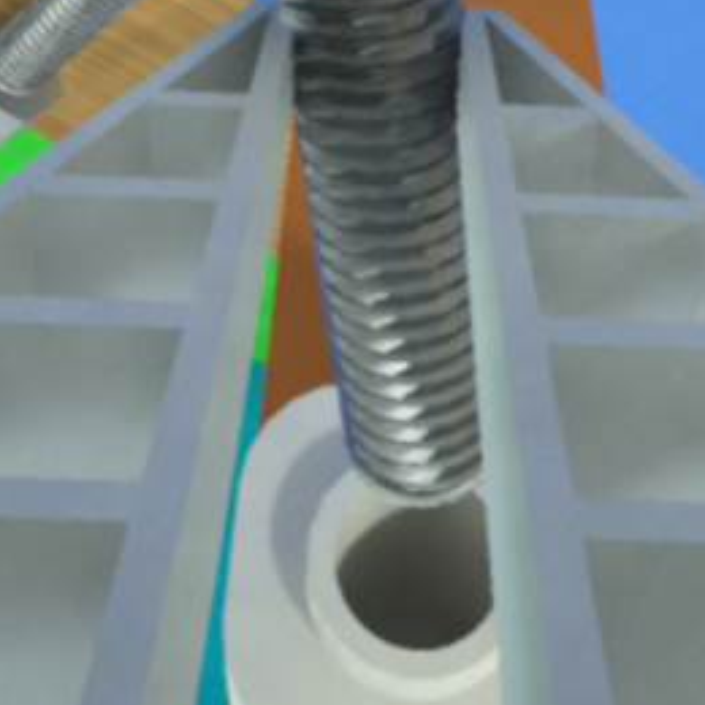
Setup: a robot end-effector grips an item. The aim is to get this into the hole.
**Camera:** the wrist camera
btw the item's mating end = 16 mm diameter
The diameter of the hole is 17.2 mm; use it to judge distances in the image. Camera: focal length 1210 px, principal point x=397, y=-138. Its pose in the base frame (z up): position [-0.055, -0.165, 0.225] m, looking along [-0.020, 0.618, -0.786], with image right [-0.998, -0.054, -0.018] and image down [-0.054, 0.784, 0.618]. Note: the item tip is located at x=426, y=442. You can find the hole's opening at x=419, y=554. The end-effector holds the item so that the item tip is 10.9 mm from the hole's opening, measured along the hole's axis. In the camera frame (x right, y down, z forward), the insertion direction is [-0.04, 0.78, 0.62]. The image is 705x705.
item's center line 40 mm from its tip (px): x=382, y=91
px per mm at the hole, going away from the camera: 10.6
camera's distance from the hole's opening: 13.9 cm
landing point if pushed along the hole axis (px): x=421, y=494
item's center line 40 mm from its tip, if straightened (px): x=455, y=191

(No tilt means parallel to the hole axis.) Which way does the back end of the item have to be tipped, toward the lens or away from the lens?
Toward the lens

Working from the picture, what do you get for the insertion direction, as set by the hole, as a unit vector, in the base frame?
[-0.01, 1.00, 0.00]

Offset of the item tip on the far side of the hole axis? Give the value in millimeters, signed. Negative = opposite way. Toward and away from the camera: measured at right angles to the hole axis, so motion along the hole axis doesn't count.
5.8

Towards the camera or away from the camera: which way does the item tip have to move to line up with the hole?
towards

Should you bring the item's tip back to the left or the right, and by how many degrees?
The left, 10°

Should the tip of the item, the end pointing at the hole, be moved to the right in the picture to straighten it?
No

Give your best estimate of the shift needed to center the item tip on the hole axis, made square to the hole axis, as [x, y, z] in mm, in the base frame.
[0.2, 0.0, 5.8]
